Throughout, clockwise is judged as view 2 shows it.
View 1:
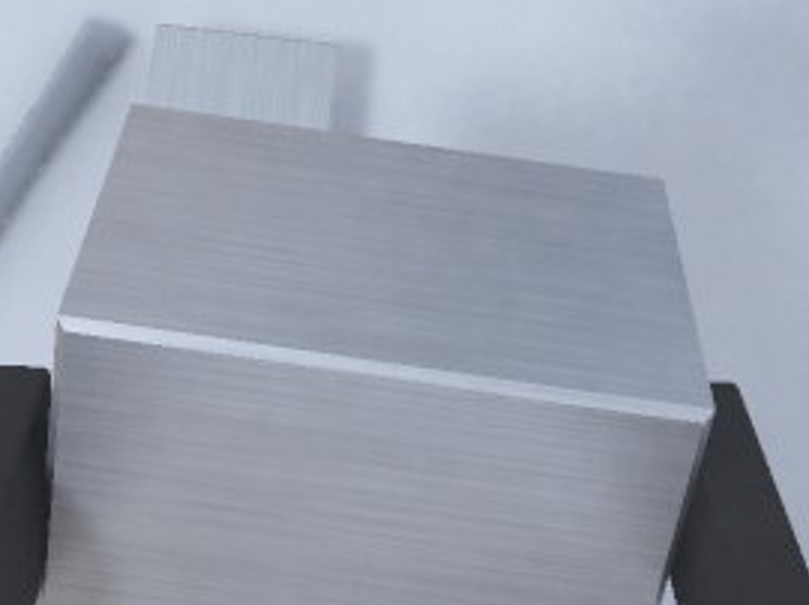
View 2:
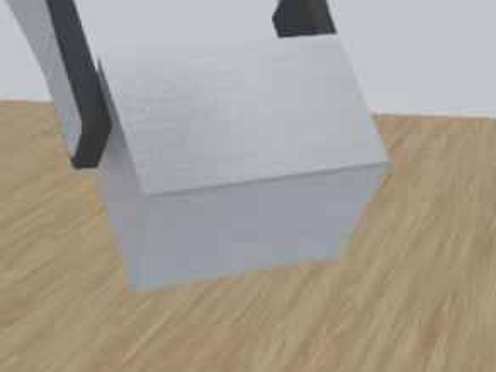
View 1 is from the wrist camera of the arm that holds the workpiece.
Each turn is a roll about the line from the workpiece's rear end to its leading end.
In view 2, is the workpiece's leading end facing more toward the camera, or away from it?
Toward

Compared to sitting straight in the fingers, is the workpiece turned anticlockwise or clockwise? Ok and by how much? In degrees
Anticlockwise, 7°
